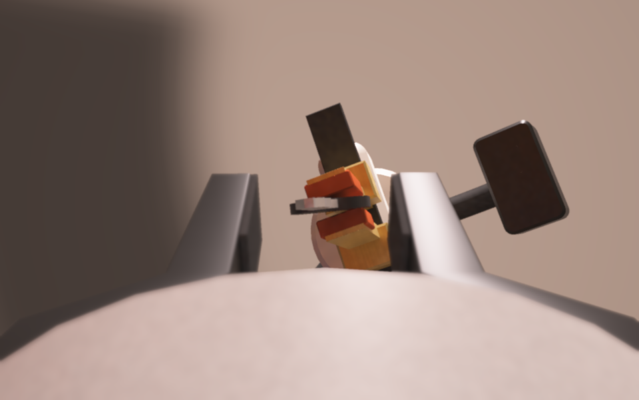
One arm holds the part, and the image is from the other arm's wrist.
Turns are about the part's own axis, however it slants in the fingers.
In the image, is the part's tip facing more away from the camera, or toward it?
Toward
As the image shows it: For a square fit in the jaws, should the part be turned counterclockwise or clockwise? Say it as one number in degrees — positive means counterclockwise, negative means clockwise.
13.6
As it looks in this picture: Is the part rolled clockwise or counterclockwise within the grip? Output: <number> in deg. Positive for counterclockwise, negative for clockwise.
-13.6
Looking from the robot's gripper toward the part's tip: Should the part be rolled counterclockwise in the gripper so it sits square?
No
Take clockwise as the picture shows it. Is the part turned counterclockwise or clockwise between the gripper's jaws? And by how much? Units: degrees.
Clockwise, 13.6°
